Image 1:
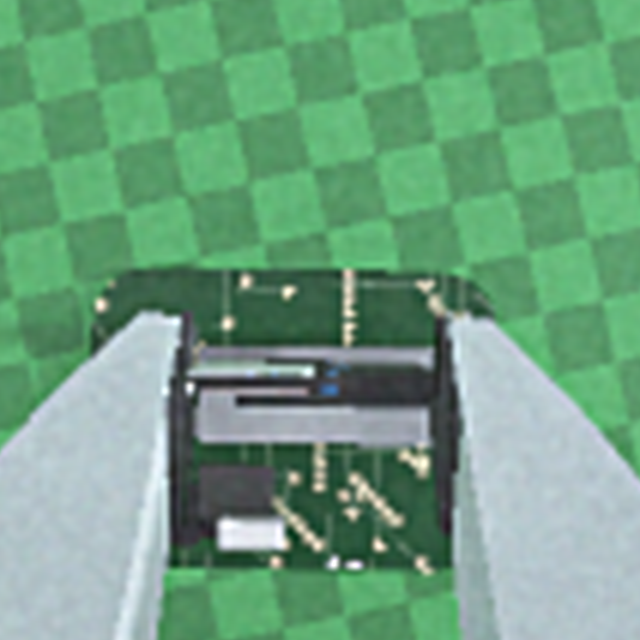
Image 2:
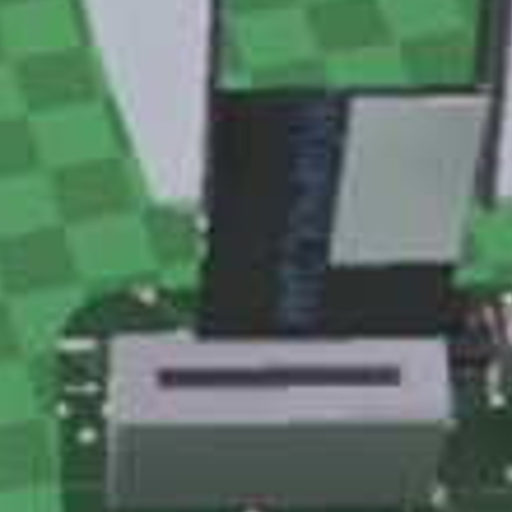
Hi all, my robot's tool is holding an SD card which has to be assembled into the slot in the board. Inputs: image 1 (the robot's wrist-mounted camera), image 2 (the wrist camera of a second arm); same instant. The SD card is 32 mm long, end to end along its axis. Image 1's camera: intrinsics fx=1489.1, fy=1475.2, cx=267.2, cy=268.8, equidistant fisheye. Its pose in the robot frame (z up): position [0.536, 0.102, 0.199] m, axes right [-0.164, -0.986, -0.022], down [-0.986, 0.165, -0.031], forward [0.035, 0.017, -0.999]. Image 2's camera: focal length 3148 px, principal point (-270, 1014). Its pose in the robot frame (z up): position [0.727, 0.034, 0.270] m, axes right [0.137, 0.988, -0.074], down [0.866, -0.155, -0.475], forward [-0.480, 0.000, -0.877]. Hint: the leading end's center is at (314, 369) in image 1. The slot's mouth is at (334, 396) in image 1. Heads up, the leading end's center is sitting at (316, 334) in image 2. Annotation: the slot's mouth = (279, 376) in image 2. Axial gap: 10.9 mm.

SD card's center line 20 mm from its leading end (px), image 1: (313, 377)
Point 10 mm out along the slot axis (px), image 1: (336, 401)
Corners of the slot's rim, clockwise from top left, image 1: (234, 384), (434, 387), (433, 409), (233, 406)
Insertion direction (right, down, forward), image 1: [0.02, 0.03, 1.00]
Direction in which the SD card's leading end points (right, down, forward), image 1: [0.03, 0.02, 1.00]
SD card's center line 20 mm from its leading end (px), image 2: (338, 188)
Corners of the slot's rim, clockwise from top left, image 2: (156, 368), (401, 364), (403, 385), (157, 389)
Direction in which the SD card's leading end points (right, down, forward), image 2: [0.06, 0.48, 0.87]
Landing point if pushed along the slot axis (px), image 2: (307, 406)
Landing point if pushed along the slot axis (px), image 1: (313, 365)

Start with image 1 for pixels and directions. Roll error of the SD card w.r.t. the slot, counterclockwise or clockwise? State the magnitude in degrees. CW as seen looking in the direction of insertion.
0°

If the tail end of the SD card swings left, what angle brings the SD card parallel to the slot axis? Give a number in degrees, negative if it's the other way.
-1

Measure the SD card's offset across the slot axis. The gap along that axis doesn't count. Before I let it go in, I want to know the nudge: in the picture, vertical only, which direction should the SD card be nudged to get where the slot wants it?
Down

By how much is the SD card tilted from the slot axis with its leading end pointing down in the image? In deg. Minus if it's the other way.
-1
